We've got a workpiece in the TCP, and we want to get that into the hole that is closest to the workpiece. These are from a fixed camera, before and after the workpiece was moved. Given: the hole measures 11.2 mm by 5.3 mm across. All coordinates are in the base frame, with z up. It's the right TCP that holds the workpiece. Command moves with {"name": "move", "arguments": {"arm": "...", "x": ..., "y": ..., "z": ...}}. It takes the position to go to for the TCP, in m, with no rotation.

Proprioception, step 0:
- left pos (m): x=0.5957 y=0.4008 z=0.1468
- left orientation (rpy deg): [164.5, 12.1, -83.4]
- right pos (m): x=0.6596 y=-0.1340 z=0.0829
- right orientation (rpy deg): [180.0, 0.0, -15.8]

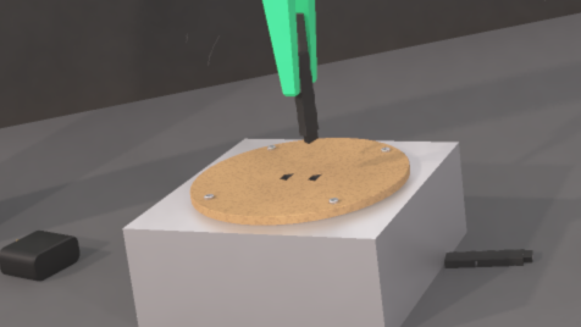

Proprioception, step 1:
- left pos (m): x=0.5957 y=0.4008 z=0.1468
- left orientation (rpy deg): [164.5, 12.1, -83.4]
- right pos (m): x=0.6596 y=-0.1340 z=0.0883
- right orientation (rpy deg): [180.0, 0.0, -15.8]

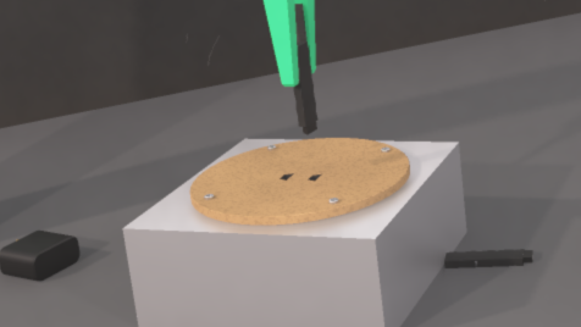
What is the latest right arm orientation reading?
[180.0, 0.0, -15.8]

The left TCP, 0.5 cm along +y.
{"name": "move", "arguments": {"arm": "left", "x": 0.5957, "y": 0.4058, "z": 0.1468}}
